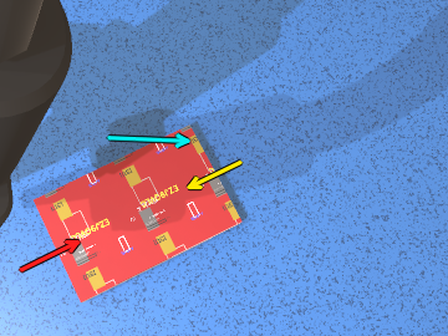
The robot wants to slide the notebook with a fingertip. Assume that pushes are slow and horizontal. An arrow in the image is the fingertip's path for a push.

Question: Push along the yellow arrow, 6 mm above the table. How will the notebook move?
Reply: It slides along with almost no turn.
